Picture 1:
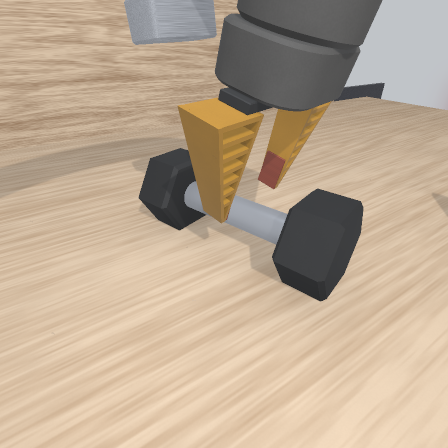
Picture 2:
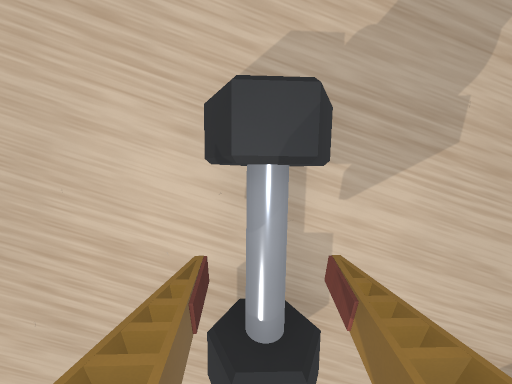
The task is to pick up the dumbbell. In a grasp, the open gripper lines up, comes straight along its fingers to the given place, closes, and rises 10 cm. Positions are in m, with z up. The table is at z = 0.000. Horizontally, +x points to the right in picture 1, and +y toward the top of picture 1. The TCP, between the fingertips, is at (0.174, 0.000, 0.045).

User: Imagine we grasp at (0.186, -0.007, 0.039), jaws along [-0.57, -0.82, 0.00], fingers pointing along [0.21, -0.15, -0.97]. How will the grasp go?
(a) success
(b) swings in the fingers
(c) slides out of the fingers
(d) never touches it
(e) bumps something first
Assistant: c
